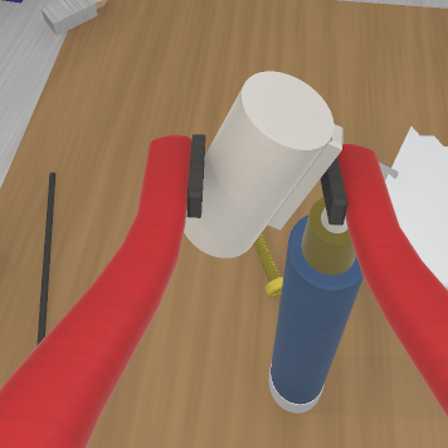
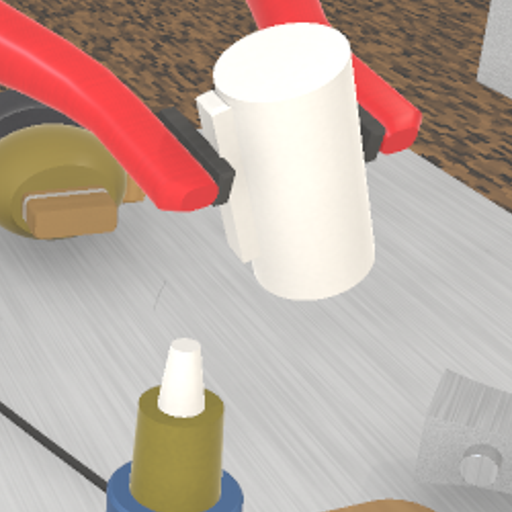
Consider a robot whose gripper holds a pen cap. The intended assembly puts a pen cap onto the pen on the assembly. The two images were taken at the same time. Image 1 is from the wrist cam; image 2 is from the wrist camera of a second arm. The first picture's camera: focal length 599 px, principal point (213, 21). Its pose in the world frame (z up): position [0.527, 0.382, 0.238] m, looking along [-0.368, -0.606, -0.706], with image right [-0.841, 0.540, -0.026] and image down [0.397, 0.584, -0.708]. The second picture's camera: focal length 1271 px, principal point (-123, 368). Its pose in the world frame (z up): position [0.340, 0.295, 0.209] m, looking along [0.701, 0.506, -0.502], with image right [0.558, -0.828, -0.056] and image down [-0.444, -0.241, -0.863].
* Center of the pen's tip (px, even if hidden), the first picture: (340, 198)
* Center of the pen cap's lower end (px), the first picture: (217, 219)
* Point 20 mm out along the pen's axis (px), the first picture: (355, 140)
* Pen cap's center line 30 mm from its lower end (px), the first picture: (282, 118)
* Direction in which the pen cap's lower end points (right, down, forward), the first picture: [-0.33, 0.73, 0.60]
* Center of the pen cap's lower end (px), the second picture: (313, 261)
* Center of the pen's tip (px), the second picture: (185, 345)
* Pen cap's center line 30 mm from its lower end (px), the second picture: (283, 78)
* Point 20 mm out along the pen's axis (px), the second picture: (196, 198)
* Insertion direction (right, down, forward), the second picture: [0.06, 0.86, 0.50]
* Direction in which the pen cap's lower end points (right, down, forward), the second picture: [0.35, 0.67, 0.65]
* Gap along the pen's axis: 3 mm
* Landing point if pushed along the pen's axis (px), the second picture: (310, 284)
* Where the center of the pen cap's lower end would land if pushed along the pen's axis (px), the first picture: (218, 227)
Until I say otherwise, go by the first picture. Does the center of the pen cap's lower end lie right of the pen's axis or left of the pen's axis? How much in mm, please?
Left, 23 mm
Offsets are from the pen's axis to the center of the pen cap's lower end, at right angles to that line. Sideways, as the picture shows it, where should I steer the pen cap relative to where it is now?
Further right
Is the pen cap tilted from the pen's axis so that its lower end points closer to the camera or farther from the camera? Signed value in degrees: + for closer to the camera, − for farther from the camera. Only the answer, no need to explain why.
9
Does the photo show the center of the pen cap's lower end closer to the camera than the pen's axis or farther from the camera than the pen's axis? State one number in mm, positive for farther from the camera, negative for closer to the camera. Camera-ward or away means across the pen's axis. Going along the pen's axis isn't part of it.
-10
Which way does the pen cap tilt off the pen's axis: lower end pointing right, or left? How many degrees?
Left, 20°
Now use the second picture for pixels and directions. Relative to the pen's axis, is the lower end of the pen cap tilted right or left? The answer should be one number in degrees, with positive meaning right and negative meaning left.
12
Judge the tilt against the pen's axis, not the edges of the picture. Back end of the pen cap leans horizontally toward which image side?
Left
